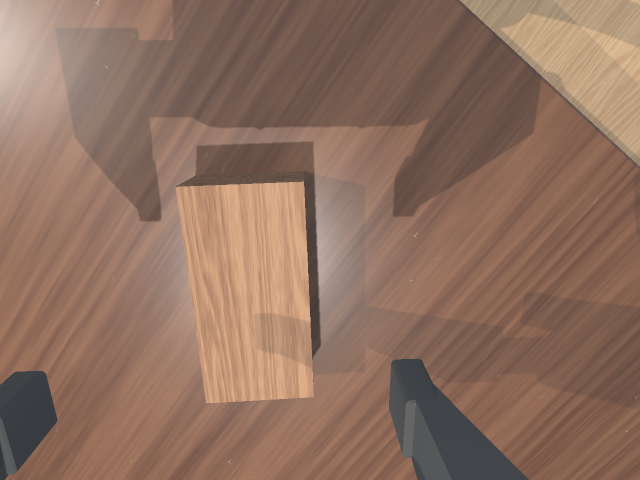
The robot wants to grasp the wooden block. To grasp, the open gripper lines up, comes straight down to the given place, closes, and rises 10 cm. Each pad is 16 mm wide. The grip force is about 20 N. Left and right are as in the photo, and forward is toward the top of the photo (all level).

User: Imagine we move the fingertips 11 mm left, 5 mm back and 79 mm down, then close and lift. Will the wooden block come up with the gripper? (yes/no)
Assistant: yes

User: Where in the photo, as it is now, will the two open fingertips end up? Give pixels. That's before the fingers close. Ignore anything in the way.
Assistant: (129, 296) and (335, 291)

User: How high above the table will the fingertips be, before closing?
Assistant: 19 mm
